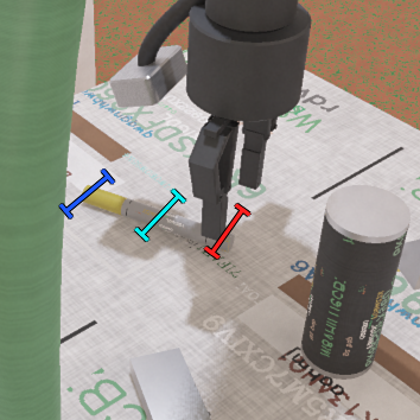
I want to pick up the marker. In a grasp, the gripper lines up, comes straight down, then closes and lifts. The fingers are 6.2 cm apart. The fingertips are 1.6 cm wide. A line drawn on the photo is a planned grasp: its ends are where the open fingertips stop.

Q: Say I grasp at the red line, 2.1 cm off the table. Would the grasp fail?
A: Yes
